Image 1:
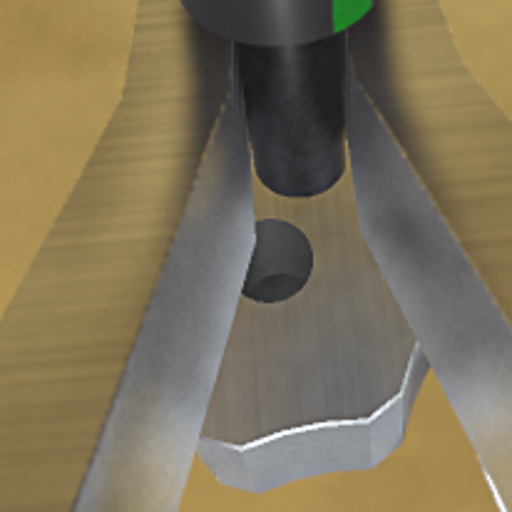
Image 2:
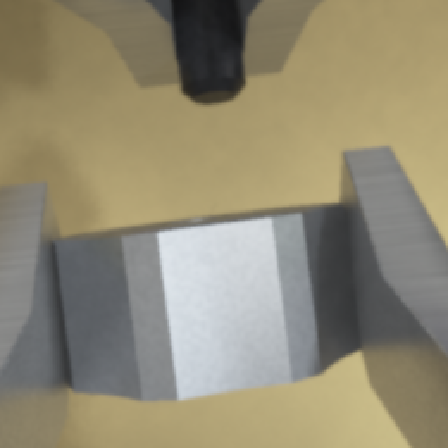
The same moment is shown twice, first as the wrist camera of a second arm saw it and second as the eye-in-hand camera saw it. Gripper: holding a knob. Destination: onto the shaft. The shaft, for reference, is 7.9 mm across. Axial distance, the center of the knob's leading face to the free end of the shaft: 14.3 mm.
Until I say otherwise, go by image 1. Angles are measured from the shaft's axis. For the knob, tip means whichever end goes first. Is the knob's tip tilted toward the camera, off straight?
Yes.
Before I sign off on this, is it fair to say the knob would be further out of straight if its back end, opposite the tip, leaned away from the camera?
Yes
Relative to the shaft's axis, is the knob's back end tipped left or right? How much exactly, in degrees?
right, 1°
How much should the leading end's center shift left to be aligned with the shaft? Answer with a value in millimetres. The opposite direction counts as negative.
-3.8
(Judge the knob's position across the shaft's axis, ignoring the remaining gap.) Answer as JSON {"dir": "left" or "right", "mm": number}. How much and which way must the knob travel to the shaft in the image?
{"dir": "right", "mm": 3.8}
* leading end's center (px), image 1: (269, 260)
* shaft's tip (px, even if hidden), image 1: (301, 167)
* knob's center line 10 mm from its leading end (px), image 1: (278, 298)
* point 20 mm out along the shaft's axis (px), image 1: (313, 289)
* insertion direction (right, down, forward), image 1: [-0.09, -0.72, -0.69]
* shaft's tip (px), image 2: (214, 98)
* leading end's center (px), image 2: (196, 220)
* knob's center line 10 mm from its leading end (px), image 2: (206, 305)
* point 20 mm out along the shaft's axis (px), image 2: (233, 265)
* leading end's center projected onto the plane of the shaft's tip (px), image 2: (183, 102)
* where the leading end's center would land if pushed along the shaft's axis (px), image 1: (256, 170)
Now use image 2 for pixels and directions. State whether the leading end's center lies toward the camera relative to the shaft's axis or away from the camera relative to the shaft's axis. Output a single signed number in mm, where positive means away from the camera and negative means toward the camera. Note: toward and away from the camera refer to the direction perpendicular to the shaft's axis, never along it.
0.1
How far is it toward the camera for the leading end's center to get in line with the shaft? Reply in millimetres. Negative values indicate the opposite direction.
0.1
